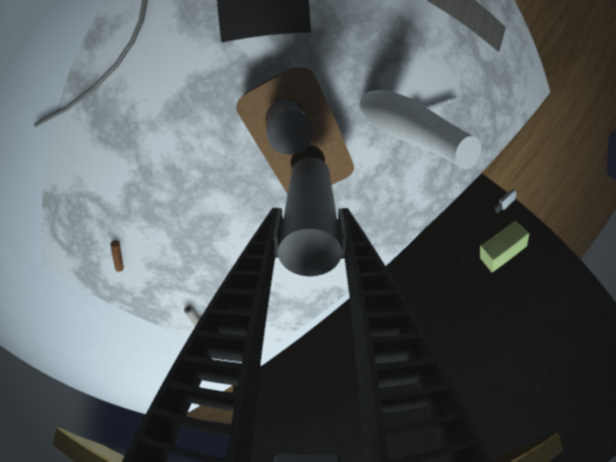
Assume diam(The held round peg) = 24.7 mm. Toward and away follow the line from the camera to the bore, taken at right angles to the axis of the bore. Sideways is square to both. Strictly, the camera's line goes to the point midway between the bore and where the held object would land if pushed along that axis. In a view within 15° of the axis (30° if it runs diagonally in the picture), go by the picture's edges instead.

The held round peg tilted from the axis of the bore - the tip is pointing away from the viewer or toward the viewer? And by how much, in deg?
away, 3.7°
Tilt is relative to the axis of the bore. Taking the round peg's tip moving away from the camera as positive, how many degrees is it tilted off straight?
3.7°
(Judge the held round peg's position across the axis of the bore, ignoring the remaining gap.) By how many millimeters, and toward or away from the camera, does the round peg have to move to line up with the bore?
2.8 mm away from the camera.
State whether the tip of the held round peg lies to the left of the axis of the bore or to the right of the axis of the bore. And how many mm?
left, 2.1 mm
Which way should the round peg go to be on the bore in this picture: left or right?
right
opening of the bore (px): (308, 161)
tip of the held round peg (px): (310, 175)
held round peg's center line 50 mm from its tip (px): (310, 219)
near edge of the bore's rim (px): (301, 146)
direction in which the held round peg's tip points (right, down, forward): [0.01, -0.60, 0.80]
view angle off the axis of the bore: 22.8°
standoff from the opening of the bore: 28.5 mm
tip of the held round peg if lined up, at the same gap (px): (315, 177)
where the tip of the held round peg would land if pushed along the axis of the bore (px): (304, 159)
